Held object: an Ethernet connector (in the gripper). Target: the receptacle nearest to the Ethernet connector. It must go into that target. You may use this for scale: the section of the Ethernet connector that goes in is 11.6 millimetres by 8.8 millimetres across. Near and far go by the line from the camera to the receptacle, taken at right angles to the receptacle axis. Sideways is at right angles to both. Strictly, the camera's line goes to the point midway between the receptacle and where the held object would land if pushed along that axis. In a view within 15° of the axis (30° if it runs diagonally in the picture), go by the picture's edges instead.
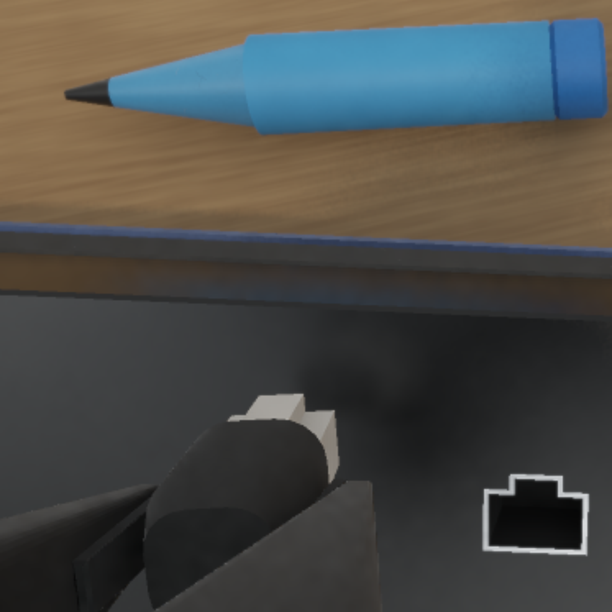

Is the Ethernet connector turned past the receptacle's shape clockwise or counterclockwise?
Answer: counterclockwise
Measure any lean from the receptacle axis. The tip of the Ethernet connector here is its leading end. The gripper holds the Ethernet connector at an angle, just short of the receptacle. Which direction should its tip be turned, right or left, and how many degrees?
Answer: Right, 7 degrees
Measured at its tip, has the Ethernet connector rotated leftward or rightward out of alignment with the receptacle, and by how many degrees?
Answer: Leftward, 7°
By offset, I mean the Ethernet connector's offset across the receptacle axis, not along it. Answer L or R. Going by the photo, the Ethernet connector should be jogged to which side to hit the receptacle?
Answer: R
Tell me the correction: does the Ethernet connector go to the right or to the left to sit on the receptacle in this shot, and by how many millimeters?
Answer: To the right, 31.1 millimeters
